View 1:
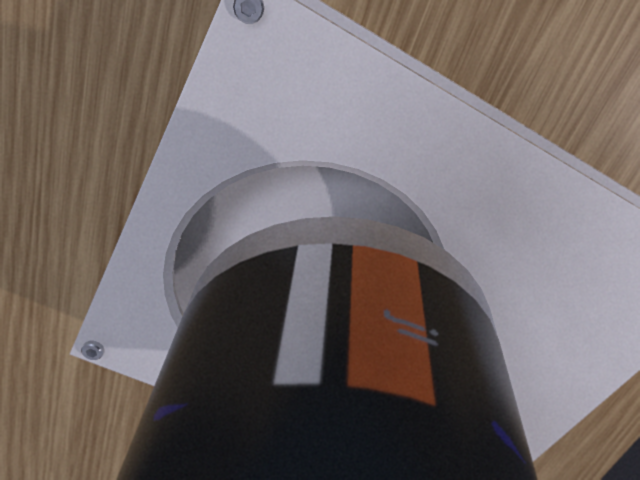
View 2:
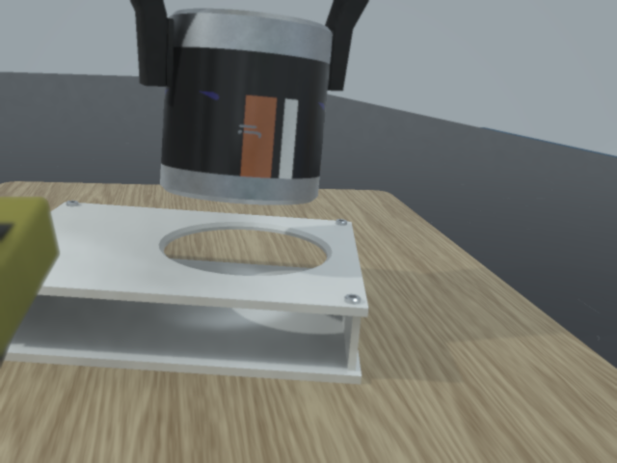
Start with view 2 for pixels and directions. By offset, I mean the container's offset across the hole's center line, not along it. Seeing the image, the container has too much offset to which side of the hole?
The left
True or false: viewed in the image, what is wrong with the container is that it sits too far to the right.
False
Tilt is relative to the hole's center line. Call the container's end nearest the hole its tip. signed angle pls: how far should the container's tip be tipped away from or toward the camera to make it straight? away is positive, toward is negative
+7°
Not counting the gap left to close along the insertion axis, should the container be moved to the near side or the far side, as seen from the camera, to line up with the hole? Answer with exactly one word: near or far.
far
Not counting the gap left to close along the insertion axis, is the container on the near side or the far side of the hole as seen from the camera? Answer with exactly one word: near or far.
near
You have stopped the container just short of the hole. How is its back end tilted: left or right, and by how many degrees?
Right, 2°
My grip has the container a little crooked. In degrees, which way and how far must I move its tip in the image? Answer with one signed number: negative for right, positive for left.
-2°
